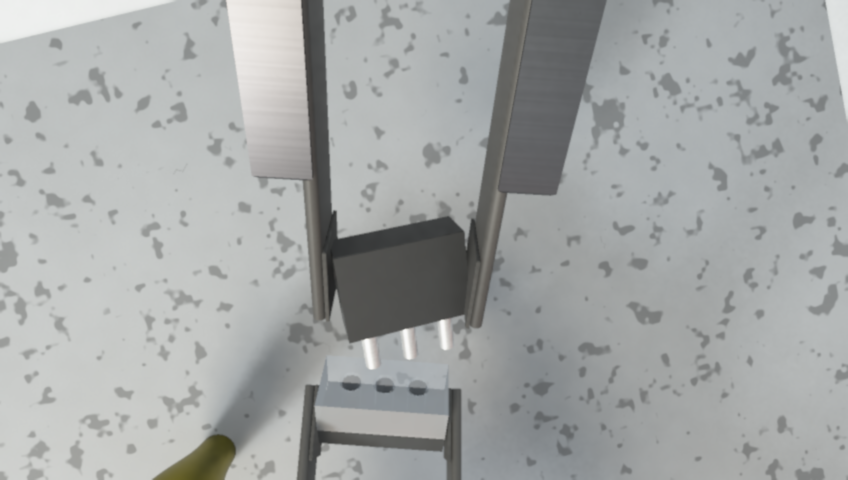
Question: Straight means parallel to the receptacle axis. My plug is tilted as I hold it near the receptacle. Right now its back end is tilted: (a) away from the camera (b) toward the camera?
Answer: a
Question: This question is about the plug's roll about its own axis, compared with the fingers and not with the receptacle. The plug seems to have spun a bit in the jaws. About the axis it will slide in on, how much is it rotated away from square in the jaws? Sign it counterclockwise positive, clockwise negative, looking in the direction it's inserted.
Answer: 16°
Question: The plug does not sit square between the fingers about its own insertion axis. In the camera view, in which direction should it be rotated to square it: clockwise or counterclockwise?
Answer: Clockwise
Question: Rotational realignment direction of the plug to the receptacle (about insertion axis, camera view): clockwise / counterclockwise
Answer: clockwise
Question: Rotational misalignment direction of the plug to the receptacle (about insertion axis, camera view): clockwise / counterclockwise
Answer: counterclockwise
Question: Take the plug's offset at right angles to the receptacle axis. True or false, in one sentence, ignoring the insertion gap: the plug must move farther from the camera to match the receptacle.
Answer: True, it must move farther from the camera.
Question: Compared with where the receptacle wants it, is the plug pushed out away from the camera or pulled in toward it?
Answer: Pulled in
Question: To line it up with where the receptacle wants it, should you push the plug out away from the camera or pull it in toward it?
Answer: Push out
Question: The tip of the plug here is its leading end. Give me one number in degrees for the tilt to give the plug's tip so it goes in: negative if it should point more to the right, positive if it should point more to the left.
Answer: +10°
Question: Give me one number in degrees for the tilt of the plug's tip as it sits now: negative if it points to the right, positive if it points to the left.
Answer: -10°
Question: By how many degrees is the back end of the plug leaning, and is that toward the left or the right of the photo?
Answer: 10°, toward the left.
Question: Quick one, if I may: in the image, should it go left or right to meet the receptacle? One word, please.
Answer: left
